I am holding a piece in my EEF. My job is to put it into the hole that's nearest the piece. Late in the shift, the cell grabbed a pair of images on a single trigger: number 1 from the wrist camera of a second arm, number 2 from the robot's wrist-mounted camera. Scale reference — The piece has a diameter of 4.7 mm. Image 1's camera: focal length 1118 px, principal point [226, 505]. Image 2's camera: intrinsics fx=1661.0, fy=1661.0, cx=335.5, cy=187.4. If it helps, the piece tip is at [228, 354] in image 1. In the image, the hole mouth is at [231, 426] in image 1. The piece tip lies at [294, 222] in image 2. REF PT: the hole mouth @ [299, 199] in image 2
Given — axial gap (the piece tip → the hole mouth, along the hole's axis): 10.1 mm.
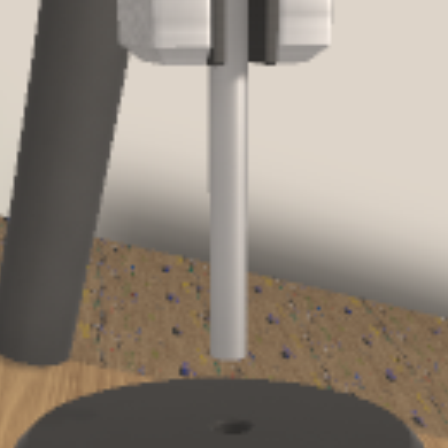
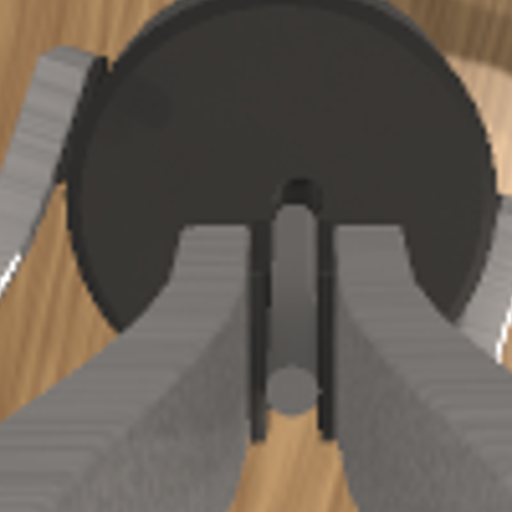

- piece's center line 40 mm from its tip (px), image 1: [228, 21]
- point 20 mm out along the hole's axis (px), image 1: [232, 277]
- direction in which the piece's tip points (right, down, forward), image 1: [0.00, 0.91, 0.42]
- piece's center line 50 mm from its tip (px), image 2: [292, 370]
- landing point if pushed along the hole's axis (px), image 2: [293, 203]
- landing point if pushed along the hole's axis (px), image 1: [228, 428]
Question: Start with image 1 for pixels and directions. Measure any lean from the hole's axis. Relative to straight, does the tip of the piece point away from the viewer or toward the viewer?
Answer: away
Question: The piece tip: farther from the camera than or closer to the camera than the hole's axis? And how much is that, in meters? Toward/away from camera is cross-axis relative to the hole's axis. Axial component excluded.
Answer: closer, 0.0007 m
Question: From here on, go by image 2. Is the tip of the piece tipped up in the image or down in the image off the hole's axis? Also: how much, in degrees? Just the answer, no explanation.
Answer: up, 2°
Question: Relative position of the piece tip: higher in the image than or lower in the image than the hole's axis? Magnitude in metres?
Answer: lower, 0.0005 m
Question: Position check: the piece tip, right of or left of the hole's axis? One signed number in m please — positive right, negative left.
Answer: -0.0007
